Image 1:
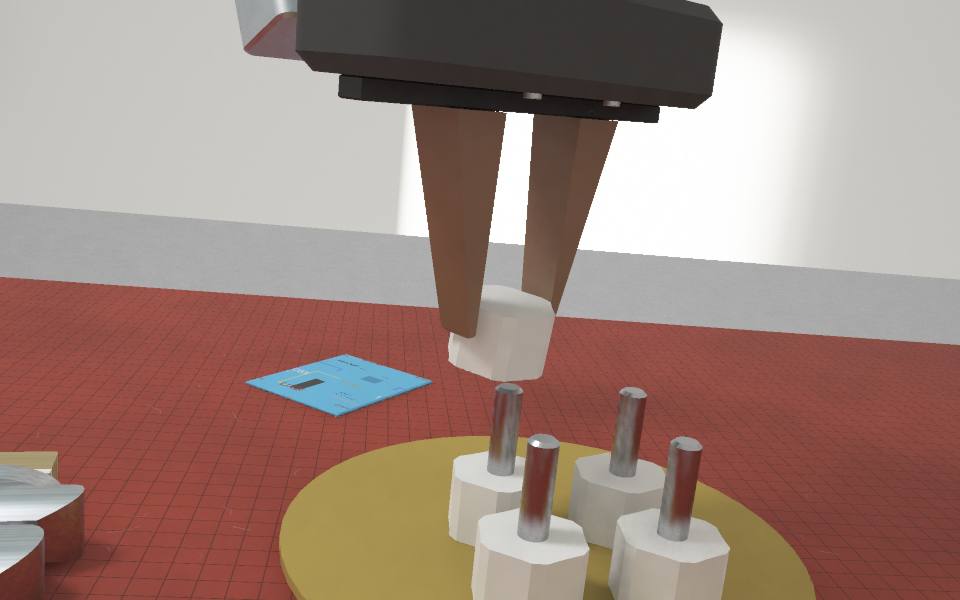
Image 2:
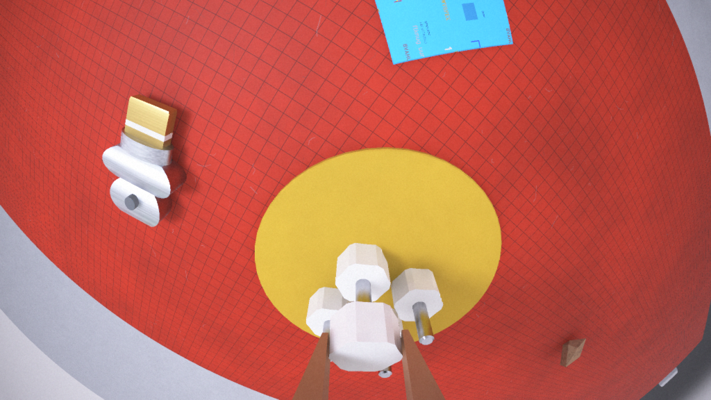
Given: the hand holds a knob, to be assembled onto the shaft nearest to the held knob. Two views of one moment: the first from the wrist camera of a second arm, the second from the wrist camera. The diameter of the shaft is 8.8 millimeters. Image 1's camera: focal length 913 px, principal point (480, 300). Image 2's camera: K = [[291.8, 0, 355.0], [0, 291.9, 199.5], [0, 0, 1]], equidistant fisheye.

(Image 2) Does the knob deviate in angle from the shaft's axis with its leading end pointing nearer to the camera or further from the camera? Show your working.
If it were straight, the knob would be seen about 50° from end-on
It's seen about 56° from end-on
Its back end leans 56 - 50 = 6° further from the camera, so its leading end points nearer to the camera
Answer: Nearer
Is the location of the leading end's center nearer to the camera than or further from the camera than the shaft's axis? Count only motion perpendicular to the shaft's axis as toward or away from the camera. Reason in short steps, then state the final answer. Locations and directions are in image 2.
Image 2: leading end at (364, 320), shaft at (364, 321)
Image 1: leading end at (494, 361), shaft at (509, 386)
Let g be the gap along the axis, d the offset away from image 2's camera, and s the offset to the right in image 2
s ≈ 0.0 mm
In image 2 it looks -0.7 mm out along the axis: 0.76 g + 0.65 d = -0.7
In image 1 it looks 7.2 mm out along the axis: 0.95 g - 0.21 d + 0.23 s = 7.2
Solving: g = 5.8 mm, d = -7.9 mm
Answer: Nearer
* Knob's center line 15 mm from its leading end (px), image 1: (503, 317)
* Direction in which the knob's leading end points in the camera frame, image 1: [-0.18, 0.94, 0.30]
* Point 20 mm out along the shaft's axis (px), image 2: (365, 353)
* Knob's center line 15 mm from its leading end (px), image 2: (365, 347)
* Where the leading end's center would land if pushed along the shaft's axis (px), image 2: (364, 311)
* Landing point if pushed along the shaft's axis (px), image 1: (492, 379)
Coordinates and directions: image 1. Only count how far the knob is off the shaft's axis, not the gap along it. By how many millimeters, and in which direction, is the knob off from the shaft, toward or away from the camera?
5.5 mm away from the camera
